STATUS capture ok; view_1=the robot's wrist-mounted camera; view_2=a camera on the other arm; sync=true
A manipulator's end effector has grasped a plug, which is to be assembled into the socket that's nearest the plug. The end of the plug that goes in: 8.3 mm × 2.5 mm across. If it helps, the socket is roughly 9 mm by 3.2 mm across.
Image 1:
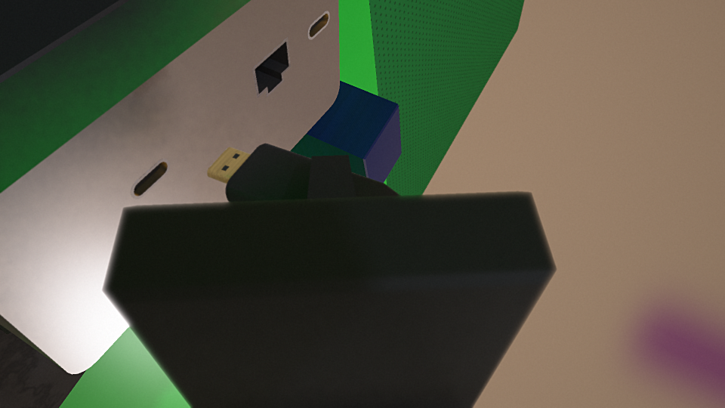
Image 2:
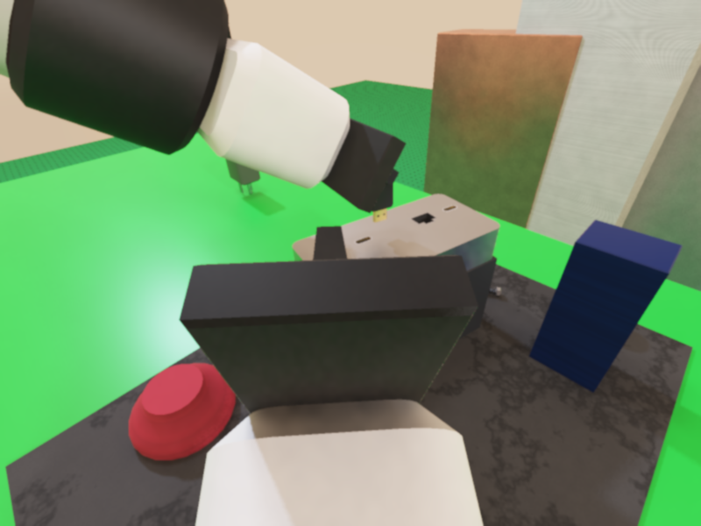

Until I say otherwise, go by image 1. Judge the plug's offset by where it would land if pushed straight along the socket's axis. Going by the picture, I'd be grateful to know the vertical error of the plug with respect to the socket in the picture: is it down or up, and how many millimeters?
Up, 9 mm
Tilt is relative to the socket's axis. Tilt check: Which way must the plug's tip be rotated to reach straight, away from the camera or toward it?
The tip must be rotated 3° toward the camera.
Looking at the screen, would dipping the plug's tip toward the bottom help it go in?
No
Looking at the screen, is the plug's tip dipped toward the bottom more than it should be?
Yes
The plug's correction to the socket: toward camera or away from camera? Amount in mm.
Toward camera, 5 mm.
